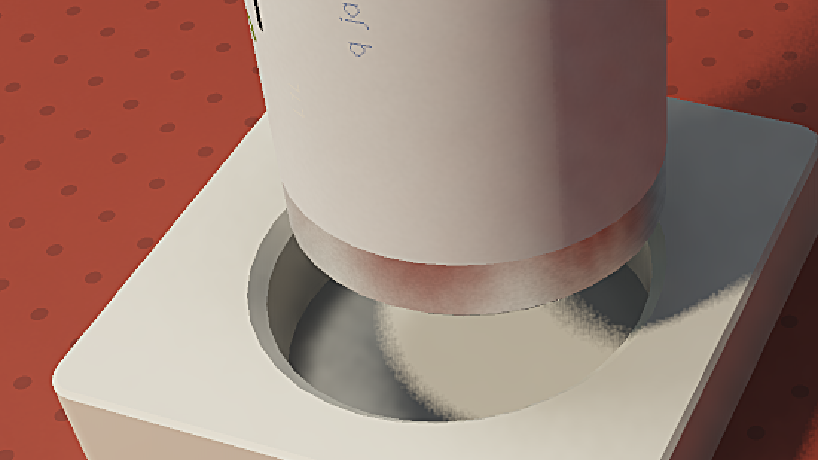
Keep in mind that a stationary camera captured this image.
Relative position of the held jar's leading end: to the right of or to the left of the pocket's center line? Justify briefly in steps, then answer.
Bottom at [480, 200], pocket at [458, 265]
Gap along the axis ≈ 9.7 mm
Pushed straight in, it lands at [490, 256]
Its miss has a component of 32.7 px to the right
Scale that way ≈ 7.8 px/mm
Offset = 32.7 / 7.8 = 4.2 mm
Final answer: Right
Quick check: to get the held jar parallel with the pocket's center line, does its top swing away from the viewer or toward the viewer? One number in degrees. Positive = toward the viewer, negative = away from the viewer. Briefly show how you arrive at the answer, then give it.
If it were straight, the held jar would be seen about 49° from end-on
It's seen about 52° from end-on
Its top leans 52 - 49 = 3° away from the viewer, so its bottom points toward the viewer
Final answer: 3
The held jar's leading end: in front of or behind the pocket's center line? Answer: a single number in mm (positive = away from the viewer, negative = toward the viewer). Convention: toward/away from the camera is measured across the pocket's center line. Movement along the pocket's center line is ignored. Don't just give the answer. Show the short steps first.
Bottom at [480, 200], pocket at [458, 265]
Gap along the axis ≈ 9.7 mm
Pushed straight in, it lands at [490, 256]
Its miss has a component of 3.3 px away from the viewer
Scale that way ≈ 5.31 px/mm
Offset = 3.3 / 5.31 = 0.6 mm
Final answer: 0.6
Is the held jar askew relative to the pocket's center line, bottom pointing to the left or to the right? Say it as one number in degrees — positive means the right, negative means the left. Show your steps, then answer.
Bottom at [480, 200]
20 mm back along its center line: [466, 66]
If it were straight, that would be at [457, 71]
The difference has a component of 10.6 px to the right
At about 8.62 px/mm, that's 10.6 / 8.62 = 1.2 mm
Its top leans asin(1.2 / 20) = 3° that way, so its bottom points to the left
Final answer: -3
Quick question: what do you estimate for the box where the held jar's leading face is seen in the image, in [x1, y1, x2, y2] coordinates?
[308, 100, 650, 315]
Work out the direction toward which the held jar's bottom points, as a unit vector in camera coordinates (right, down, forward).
[-0.03, 0.69, 0.72]
